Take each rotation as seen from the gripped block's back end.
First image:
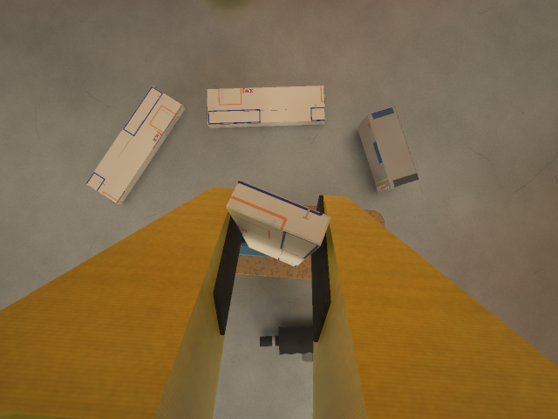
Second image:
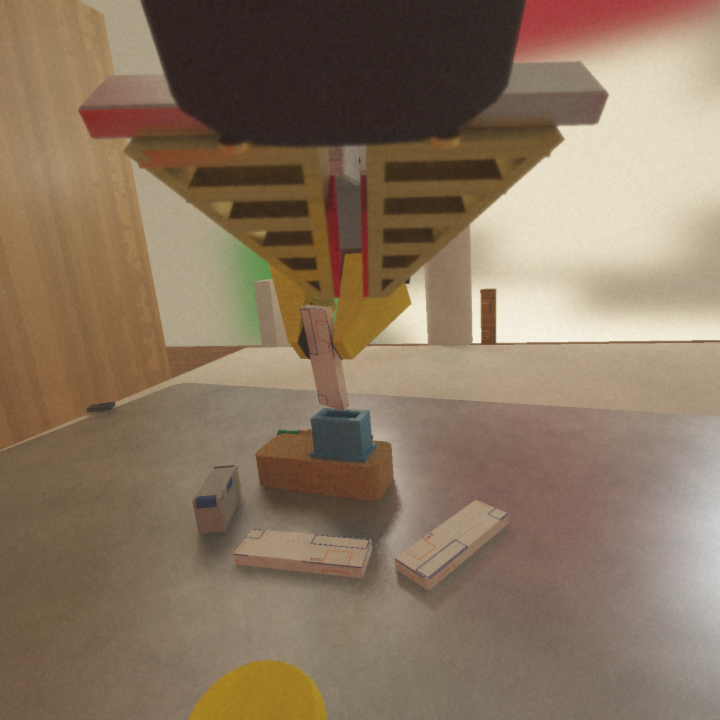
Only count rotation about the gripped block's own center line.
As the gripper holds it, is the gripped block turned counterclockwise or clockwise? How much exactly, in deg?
clockwise, 18°
